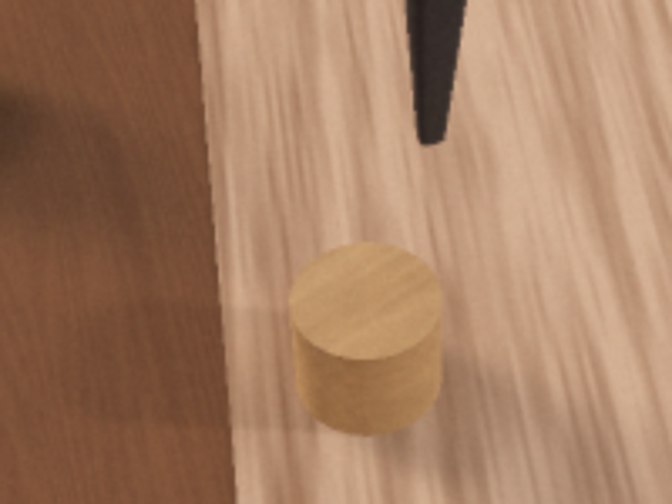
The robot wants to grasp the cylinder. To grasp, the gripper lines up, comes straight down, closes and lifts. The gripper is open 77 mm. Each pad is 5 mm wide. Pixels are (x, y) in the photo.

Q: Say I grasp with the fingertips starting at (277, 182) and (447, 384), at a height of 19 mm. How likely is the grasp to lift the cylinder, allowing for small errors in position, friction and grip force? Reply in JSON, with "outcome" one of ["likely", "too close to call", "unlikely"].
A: {"outcome": "too close to call"}
